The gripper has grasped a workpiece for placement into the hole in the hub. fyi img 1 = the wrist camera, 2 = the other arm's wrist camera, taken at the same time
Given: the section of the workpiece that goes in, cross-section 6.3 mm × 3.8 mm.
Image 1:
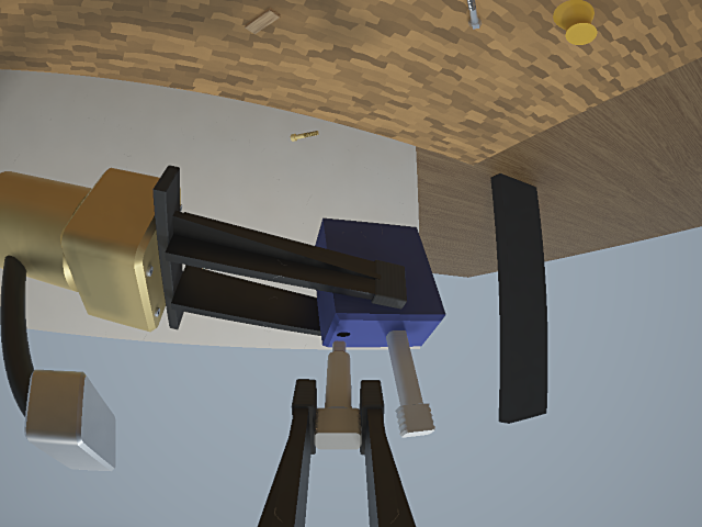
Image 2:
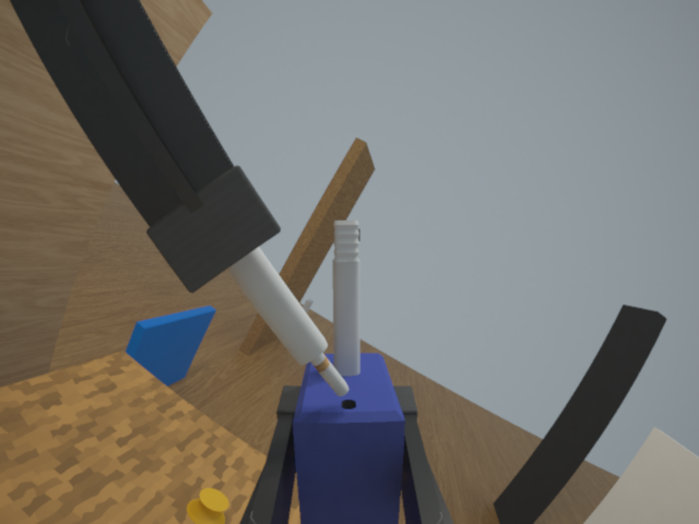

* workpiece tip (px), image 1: [339, 343]
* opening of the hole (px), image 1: [343, 334]
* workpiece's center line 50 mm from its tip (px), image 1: [338, 408]
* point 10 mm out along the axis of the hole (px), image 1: [346, 352]
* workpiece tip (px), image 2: [342, 389]
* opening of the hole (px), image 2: [348, 404]
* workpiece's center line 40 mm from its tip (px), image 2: [255, 276]
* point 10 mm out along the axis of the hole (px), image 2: [348, 372]
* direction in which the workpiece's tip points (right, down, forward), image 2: [0.51, 0.80, 0.32]
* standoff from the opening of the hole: 6.3 mm
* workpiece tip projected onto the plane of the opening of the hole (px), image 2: [342, 409]
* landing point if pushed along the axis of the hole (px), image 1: [337, 332]

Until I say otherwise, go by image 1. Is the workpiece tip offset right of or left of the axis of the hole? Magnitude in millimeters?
left, 2.7 mm

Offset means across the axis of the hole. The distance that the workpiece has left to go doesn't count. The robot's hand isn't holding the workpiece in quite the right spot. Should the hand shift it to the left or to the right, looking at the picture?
It should shift it to the right.

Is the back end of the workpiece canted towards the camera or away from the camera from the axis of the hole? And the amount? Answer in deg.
towards, 34°

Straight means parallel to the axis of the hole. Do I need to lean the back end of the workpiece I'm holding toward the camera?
No.

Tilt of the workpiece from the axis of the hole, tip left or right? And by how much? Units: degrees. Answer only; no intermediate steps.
right, 4°

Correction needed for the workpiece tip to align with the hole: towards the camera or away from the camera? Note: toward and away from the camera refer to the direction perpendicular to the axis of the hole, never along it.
away

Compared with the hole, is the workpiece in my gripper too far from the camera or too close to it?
It's too close to the camera.

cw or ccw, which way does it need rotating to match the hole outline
cw

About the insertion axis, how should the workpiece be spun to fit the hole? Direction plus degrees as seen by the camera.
CW 11°
